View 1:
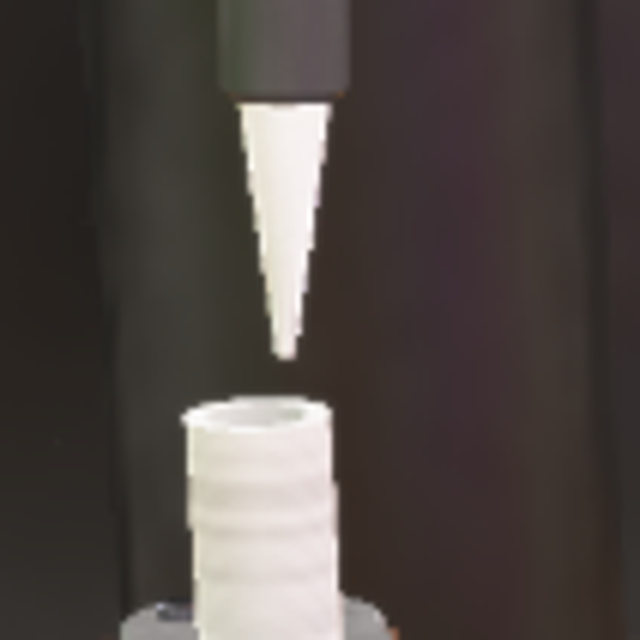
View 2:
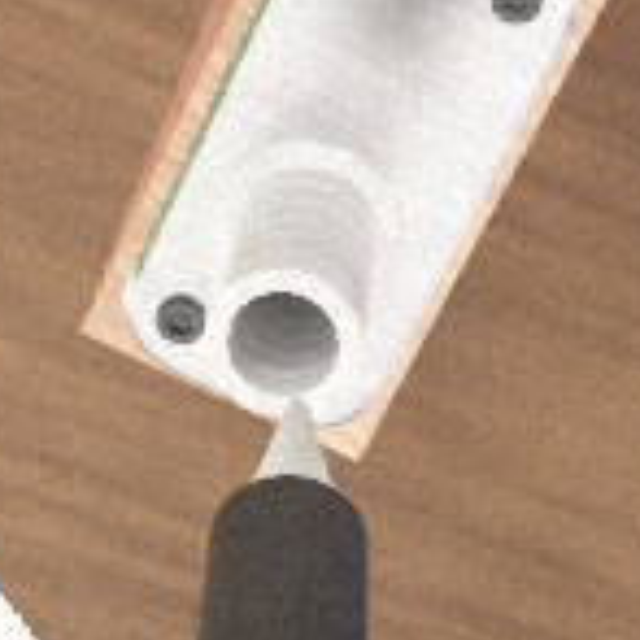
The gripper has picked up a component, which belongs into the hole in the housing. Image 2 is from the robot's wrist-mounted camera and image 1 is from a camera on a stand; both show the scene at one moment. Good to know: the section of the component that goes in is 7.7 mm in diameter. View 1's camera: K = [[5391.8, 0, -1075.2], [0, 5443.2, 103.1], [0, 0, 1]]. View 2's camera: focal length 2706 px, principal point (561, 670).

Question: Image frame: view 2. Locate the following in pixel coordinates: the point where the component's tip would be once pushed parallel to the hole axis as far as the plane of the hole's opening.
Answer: (304, 376)
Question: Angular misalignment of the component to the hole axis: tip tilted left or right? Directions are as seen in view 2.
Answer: left
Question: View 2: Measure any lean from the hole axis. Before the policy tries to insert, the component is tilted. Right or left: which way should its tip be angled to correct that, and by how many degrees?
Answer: Right, 3 degrees
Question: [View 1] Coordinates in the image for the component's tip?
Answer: (285, 354)
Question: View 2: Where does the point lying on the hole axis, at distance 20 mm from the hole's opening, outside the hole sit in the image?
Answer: (257, 455)
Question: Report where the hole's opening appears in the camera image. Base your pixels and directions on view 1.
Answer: (257, 414)
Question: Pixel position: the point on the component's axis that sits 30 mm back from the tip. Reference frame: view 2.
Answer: (285, 592)
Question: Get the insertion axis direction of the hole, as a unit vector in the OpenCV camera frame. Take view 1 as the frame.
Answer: [0.10, 0.98, 0.16]
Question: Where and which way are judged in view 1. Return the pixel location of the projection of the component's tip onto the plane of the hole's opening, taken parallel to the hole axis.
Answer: (289, 417)
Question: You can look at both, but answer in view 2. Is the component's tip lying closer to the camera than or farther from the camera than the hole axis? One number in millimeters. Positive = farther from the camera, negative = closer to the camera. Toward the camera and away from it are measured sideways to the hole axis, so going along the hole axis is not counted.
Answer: 2.2
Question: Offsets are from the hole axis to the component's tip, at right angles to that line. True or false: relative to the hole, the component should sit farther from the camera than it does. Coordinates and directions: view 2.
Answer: False
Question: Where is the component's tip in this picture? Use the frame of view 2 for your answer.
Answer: (297, 406)
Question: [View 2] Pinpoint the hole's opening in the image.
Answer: (282, 344)
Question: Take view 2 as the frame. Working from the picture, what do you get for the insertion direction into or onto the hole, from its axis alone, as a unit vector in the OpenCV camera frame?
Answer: [0.00, -0.50, 0.87]
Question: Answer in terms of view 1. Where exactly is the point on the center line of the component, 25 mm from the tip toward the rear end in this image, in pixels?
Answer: (284, 66)
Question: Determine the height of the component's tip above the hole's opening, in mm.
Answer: 5.5 mm
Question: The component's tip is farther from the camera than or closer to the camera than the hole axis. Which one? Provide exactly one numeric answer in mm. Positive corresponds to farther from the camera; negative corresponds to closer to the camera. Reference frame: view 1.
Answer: -1.5
